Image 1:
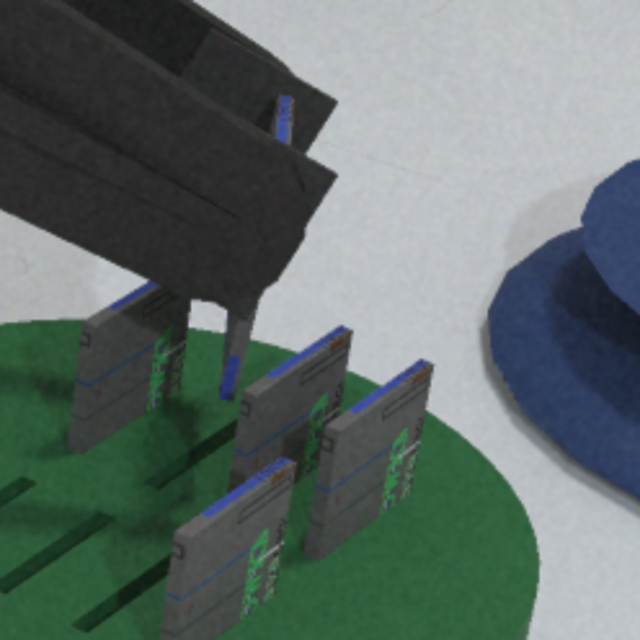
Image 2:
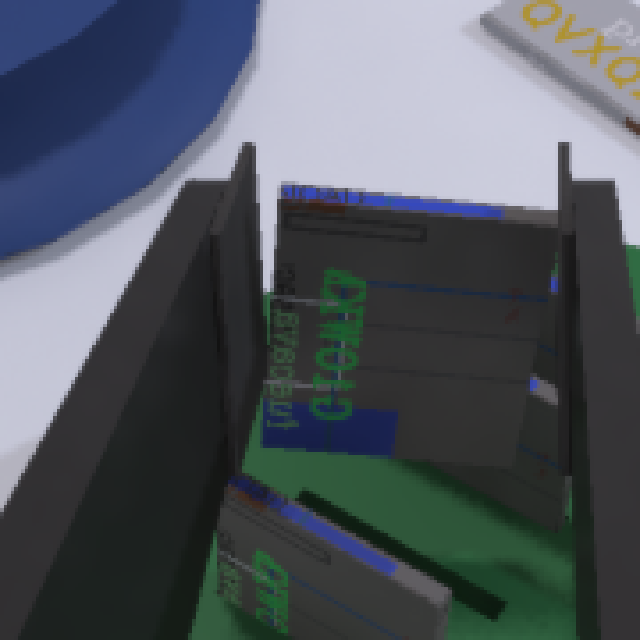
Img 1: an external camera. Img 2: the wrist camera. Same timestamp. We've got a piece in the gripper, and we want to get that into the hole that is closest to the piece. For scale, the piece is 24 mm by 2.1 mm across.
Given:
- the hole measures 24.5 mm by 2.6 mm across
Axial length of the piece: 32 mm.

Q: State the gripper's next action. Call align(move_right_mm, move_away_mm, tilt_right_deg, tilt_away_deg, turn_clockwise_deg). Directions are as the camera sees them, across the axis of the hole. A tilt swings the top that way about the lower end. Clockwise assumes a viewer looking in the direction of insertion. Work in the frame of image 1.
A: align(-2.1, -1.8, -5, 2, 30)
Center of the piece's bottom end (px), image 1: [230, 352]
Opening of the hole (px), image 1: [200, 451]
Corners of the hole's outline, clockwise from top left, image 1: [141, 482], [241, 415], [257, 422], [158, 490]
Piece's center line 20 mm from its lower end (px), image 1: [263, 221]
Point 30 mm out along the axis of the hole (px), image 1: [229, 251]
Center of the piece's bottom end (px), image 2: [387, 450]
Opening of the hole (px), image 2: [397, 553]
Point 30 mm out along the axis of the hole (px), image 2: [413, 367]
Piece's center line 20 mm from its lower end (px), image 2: [408, 303]
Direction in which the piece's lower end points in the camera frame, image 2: [-0.16, 0.73, 0.66]
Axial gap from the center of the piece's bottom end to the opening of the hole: 0.0144 m
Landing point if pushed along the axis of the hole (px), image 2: [381, 534]
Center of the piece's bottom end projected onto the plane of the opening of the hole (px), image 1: [217, 447]
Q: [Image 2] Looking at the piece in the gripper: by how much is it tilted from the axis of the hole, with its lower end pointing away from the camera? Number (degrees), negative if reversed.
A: -5
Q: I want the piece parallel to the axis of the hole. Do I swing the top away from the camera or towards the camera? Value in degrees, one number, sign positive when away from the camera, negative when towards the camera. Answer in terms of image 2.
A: -5
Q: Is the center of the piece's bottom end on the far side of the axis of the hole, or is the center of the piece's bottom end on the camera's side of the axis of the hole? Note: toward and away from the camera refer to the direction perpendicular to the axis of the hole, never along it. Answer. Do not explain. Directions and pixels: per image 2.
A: Far side
